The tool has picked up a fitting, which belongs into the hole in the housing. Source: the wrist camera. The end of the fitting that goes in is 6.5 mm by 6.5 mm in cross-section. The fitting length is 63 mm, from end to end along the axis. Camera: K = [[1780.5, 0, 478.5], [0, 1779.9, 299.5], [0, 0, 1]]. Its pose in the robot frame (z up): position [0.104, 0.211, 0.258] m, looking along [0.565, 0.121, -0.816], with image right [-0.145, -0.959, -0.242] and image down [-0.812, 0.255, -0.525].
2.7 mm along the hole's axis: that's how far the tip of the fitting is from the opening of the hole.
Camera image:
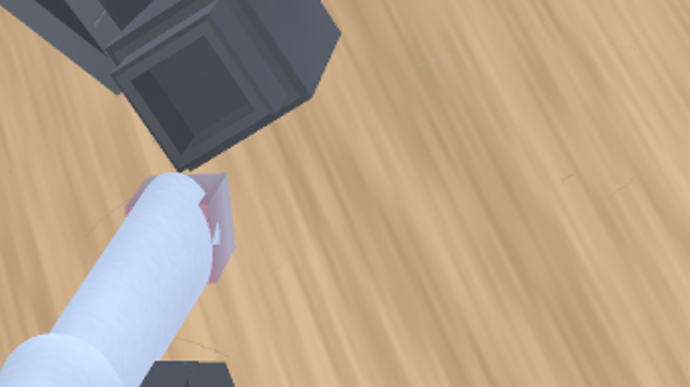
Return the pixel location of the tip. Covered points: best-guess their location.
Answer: (193, 211)

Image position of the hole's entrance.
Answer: (192, 95)

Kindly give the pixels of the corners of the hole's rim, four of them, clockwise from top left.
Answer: (130, 81), (204, 34), (255, 110), (181, 155)

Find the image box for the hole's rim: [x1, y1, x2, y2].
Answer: [130, 34, 255, 155]

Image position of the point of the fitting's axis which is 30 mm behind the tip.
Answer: (108, 343)

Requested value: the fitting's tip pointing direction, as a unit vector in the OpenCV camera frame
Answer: [0.04, -0.34, 0.94]

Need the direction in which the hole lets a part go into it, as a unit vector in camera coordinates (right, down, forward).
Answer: [0.02, -0.35, 0.94]

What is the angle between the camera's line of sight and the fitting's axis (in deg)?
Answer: 20°

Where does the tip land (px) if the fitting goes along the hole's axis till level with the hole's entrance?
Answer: (198, 201)

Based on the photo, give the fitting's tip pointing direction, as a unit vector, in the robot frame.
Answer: [0.80, -0.01, -0.60]

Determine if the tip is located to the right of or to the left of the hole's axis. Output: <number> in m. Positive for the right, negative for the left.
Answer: 0.0000

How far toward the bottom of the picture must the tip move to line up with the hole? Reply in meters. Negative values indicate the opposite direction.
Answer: -0.0091

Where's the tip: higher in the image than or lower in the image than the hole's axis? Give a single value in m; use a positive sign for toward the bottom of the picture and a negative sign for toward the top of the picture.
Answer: 0.0091

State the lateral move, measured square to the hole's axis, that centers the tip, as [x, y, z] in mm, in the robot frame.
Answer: [5.1, -2.6, 7.1]

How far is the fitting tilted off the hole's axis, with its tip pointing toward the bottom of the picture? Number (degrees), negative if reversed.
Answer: 1

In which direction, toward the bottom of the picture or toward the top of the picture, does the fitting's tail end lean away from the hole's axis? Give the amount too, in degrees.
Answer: up, 1°

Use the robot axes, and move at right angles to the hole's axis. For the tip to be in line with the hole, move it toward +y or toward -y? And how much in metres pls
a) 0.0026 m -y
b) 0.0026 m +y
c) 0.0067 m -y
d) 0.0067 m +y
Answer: a

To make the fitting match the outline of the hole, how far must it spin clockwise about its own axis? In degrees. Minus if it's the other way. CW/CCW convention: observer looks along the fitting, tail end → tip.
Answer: -29

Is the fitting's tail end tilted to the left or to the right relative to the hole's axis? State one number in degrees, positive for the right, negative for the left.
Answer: -1

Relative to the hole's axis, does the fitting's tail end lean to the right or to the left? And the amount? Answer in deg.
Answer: left, 1°
